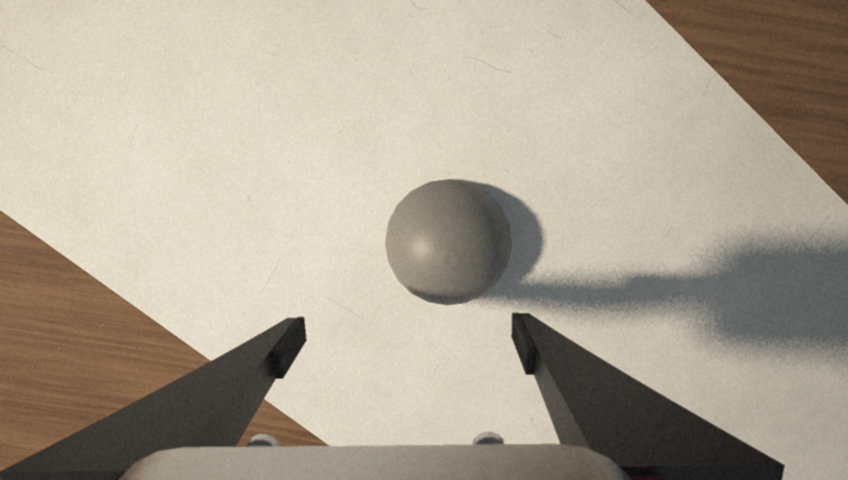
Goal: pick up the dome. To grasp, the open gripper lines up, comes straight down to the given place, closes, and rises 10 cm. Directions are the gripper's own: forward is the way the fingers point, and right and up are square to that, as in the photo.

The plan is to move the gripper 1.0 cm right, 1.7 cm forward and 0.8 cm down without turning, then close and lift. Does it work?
No

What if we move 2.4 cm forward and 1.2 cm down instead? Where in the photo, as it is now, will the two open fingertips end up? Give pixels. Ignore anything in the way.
[326, 331] and [500, 328]

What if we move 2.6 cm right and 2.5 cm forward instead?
[392, 298] and [568, 295]

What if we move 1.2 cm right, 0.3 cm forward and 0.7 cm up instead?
[343, 304] and [548, 300]

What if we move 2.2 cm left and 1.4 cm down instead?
[245, 367] and [444, 364]

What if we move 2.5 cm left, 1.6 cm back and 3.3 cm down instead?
[222, 451] and [437, 448]

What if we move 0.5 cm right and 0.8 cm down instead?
[323, 350] and [526, 347]

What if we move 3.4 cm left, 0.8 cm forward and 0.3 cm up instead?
[215, 311] and [408, 307]
